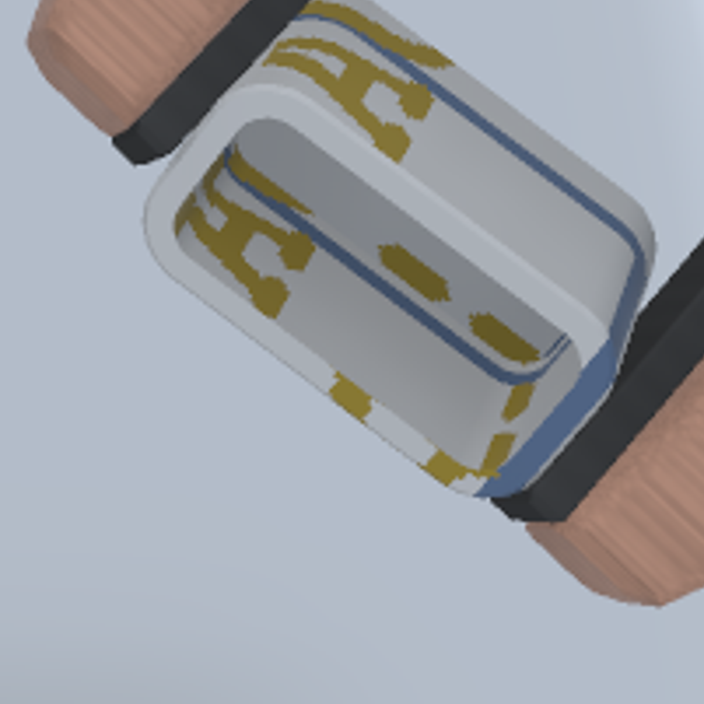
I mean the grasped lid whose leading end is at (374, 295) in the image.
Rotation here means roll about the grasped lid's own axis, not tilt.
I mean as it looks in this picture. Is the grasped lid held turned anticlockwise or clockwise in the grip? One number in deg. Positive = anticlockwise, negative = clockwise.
7
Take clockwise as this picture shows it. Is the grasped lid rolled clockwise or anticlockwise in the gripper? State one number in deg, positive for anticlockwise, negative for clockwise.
7
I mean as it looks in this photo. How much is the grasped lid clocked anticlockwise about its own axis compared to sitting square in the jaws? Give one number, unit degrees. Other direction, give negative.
7
